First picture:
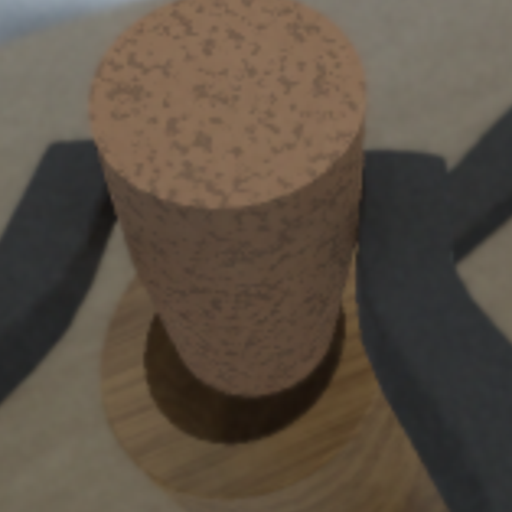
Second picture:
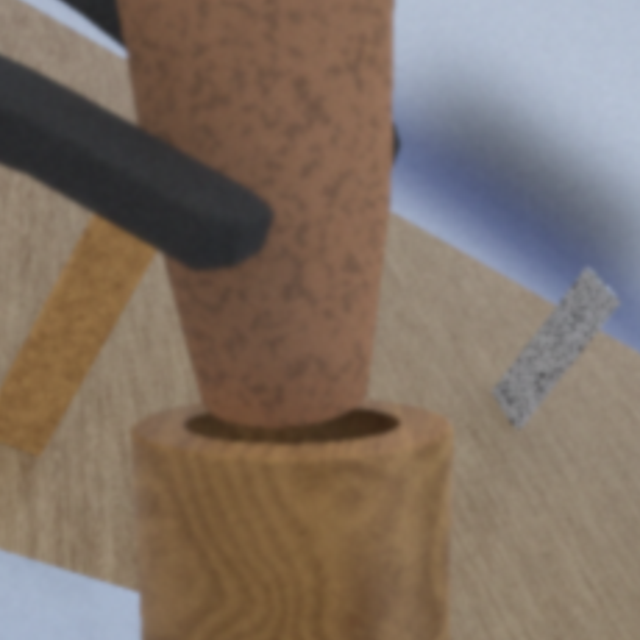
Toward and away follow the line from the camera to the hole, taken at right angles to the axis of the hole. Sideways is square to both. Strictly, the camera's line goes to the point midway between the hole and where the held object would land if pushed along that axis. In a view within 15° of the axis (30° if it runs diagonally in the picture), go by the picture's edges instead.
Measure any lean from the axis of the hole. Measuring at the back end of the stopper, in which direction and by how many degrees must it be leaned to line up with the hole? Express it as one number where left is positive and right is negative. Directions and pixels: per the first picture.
+13°
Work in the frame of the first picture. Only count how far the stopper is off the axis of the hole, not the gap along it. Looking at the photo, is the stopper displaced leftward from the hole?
No
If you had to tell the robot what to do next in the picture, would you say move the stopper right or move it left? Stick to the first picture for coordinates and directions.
I'd say move it left.
